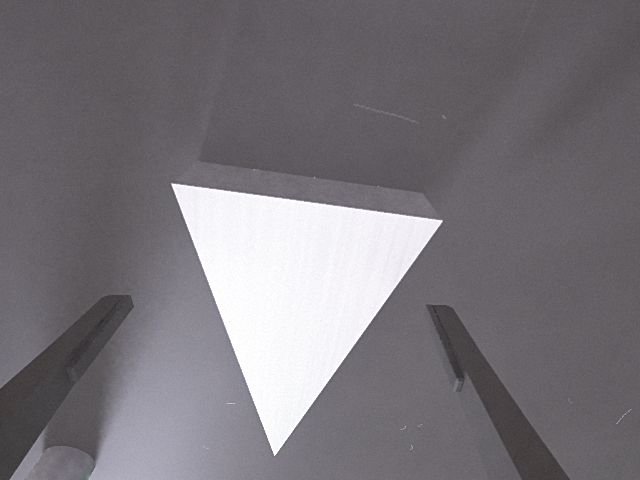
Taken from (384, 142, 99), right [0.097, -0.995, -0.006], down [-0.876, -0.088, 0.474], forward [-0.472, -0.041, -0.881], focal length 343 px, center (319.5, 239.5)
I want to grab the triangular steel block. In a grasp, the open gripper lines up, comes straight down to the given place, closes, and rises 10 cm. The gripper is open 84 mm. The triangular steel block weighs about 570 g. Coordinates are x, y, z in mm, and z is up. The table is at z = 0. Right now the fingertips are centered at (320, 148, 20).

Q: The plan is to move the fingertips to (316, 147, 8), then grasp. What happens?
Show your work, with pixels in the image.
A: Open fingertips: (158, 286) and (415, 294)
Their height above the table: 8 mm
Way in: clear.
The fingers overlap it by 12 mm from their tips.
Width at the pads: 46 mm
Once gripped, the pads press on it about 15° from head-on.
Weight: about 570 g
Center of mass: (296, 294), 2 mm horizontally from the middle of where it's gripped
The pads can hold that.
Answer: It's held firmly, and lifts cleanly.

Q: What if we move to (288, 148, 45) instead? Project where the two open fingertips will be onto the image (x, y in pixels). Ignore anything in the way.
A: (108, 450) and (419, 459)
